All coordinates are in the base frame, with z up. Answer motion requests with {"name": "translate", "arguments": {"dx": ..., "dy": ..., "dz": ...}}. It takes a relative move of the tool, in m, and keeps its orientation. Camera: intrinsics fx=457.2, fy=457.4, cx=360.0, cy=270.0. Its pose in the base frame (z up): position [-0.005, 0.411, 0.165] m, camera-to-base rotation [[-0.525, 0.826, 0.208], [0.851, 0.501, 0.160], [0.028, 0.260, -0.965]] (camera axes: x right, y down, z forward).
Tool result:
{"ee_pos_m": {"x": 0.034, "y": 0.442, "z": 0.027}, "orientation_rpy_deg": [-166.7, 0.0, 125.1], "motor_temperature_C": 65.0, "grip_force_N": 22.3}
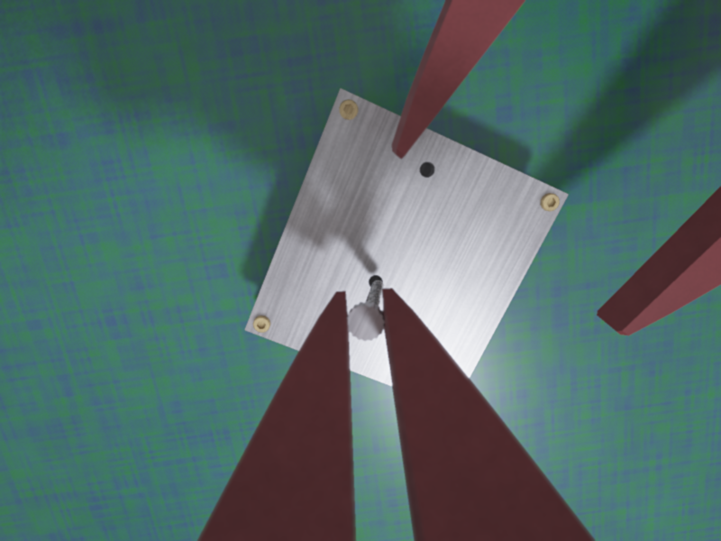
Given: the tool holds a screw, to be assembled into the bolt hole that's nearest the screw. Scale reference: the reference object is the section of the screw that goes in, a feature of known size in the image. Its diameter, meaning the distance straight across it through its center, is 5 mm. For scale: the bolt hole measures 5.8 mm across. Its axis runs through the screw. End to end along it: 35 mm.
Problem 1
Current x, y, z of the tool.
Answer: {"x": 0.034, "y": 0.442, "z": 0.027}
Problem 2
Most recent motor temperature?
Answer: 65.0 C
